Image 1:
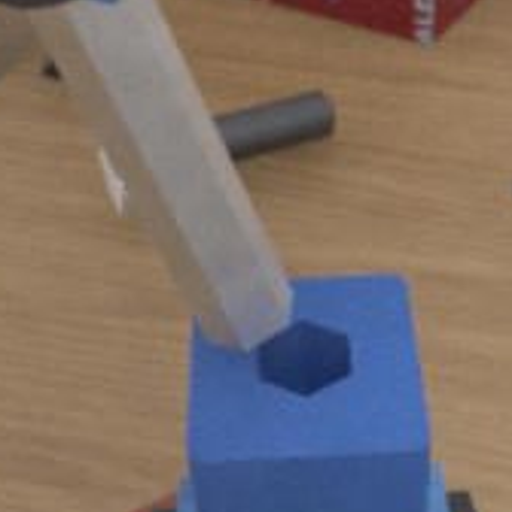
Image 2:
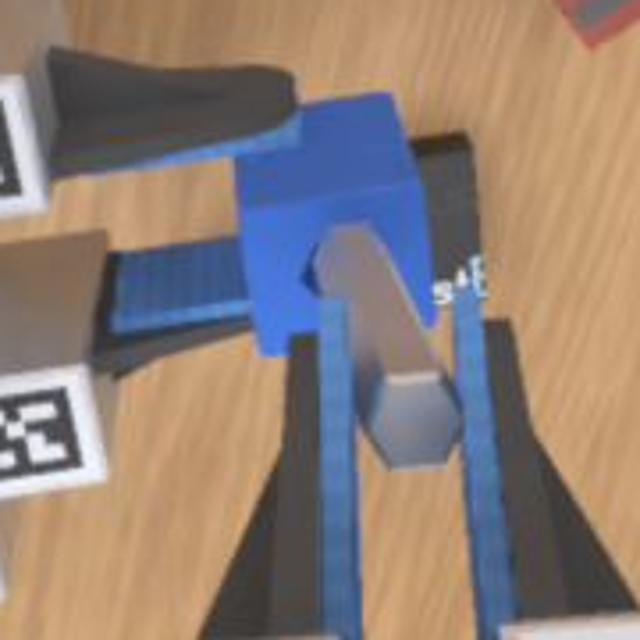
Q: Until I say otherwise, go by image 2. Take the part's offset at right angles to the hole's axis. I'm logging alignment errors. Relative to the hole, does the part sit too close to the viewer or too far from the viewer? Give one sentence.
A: It sits too close to the viewer.
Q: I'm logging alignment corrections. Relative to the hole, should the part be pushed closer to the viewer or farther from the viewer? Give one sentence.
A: It should be pushed farther from the viewer.
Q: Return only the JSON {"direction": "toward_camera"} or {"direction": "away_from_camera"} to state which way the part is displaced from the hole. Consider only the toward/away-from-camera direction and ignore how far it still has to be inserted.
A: {"direction": "toward_camera"}
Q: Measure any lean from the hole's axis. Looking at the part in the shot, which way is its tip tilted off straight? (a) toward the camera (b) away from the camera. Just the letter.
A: b
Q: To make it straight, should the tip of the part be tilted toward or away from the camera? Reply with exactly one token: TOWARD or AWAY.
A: TOWARD
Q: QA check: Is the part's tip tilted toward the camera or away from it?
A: The tip is tilted 17° away from the camera.
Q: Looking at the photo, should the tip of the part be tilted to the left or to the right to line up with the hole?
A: To the right.
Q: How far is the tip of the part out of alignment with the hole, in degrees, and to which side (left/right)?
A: 3 degrees, left
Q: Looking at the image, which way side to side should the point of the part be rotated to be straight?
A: Right
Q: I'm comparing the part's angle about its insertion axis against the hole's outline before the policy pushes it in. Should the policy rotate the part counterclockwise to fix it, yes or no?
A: Yes.
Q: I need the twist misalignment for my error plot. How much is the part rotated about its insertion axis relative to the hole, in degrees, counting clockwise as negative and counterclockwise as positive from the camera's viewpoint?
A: -6°
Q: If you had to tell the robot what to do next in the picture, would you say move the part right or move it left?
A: I'd say move it left.
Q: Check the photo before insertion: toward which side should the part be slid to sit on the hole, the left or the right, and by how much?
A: The left, 1.5 mm
